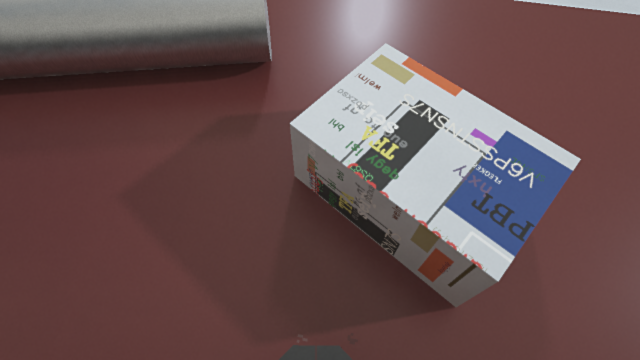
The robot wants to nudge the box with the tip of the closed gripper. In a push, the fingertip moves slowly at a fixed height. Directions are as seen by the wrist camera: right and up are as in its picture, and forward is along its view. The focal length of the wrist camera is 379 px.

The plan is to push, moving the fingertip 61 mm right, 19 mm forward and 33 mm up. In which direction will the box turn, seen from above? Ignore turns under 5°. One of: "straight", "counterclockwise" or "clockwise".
counterclockwise

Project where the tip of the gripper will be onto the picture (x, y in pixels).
[521, 210]
